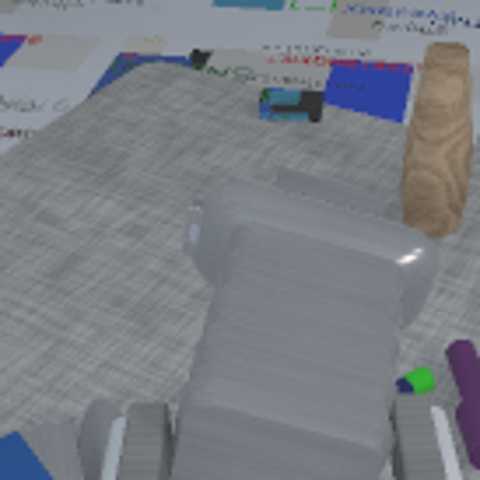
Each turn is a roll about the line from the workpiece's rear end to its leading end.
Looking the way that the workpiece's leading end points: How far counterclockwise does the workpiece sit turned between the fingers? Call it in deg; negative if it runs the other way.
-14
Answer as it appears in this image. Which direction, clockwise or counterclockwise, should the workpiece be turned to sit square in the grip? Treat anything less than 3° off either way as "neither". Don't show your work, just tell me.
Counterclockwise
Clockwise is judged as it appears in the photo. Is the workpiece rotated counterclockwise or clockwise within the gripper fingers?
Clockwise
